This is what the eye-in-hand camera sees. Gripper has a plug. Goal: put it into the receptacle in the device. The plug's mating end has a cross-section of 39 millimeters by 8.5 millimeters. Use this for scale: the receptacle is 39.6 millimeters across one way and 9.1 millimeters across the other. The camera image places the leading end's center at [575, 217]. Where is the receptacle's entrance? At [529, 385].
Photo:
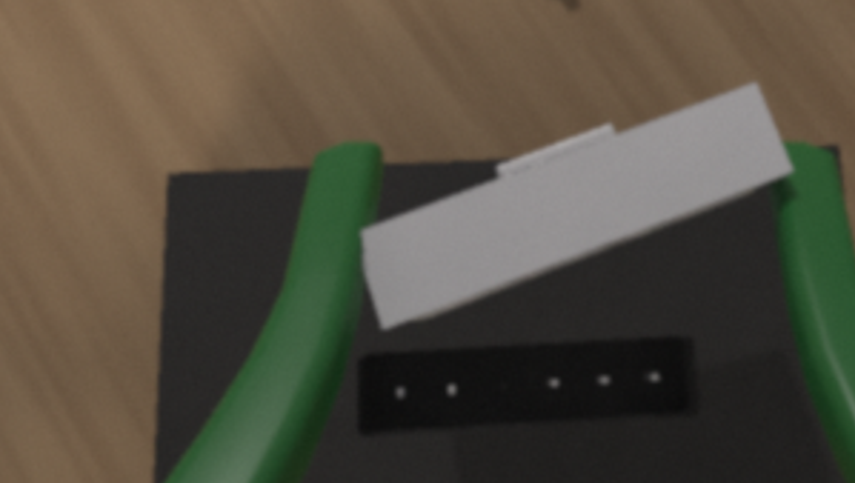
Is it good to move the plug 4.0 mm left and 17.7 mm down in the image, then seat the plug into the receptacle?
No. Swing the plug's rear end 5° right, pivoting on its leading end. Twist it 17° clockwise, as seen from its rear end. Then make that move, and push it straight in.

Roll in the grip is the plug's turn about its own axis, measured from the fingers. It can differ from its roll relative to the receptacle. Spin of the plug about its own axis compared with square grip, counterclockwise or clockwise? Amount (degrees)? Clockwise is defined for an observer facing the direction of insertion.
Counterclockwise, 20°
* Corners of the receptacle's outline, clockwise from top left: [357, 353], [694, 334], [700, 416], [357, 437]
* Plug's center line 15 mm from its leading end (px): [574, 207]
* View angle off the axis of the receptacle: 3°

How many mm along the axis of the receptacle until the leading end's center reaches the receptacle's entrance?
Can't tell exactly from nearly end-on: about 14 to 31 mm. A look from the side would help.
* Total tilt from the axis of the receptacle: 5°
